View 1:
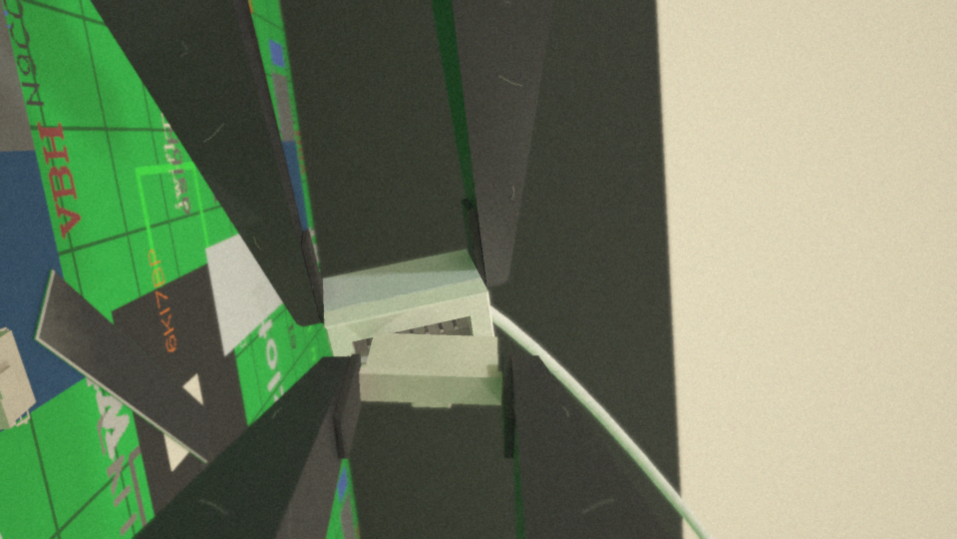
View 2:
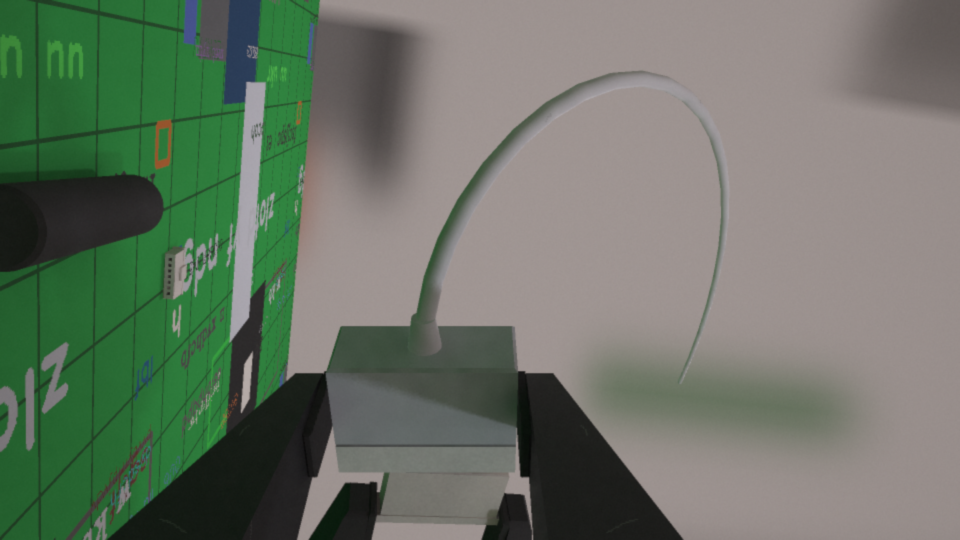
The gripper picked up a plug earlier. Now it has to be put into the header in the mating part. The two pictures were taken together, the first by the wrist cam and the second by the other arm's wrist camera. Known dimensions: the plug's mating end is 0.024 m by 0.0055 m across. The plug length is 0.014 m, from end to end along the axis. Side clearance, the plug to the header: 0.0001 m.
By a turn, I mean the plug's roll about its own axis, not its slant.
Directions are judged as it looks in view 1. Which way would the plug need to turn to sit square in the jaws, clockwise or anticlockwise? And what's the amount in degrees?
2 deg anticlockwise

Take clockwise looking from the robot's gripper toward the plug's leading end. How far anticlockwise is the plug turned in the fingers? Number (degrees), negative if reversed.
-2
